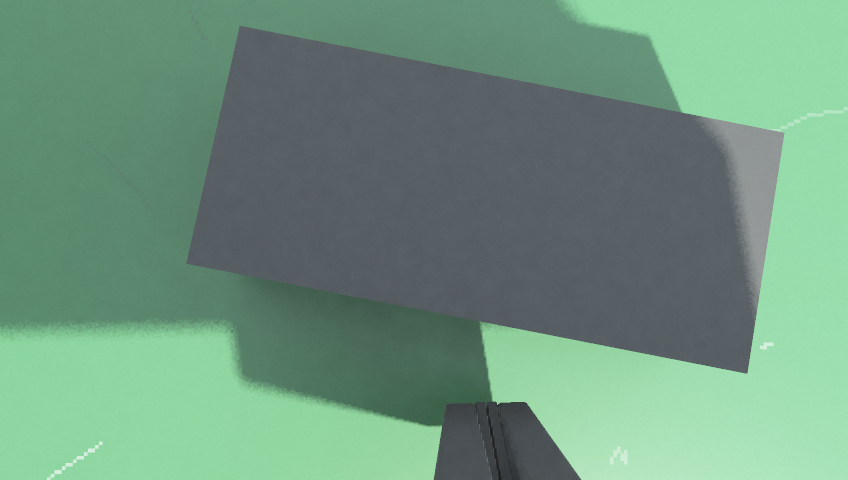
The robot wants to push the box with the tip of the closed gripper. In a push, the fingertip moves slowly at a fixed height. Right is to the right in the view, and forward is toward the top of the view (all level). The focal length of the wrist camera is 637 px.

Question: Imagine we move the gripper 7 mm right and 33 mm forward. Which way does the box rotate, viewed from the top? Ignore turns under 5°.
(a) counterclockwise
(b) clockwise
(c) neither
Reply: a

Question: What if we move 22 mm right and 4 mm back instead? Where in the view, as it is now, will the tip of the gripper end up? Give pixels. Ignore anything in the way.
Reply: (632, 462)

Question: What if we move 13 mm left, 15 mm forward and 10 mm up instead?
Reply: (393, 341)
